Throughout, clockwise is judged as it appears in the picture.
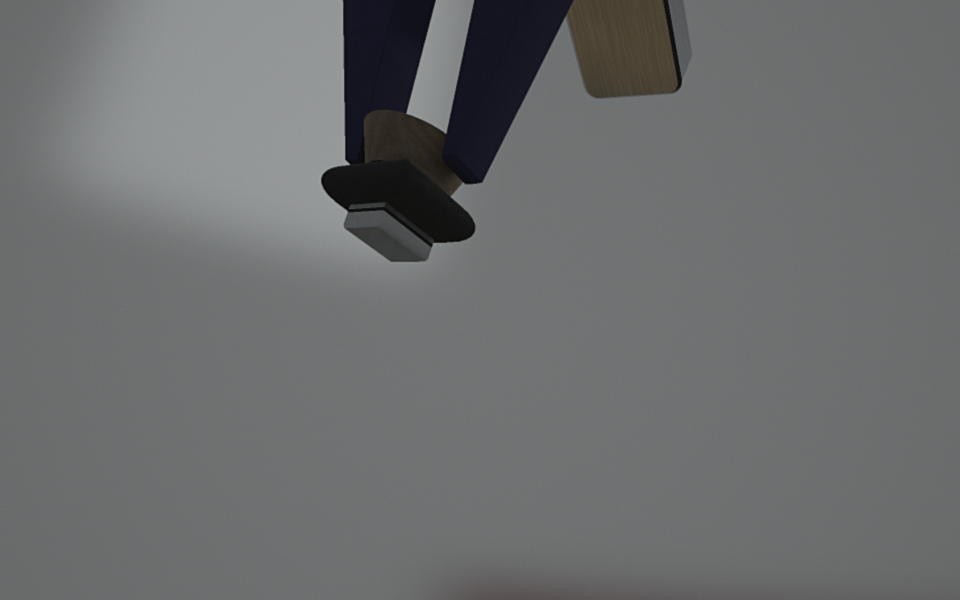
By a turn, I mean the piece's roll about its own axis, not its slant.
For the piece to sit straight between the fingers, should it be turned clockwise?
Yes

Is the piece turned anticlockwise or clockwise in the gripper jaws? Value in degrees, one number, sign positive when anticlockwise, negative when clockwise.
10
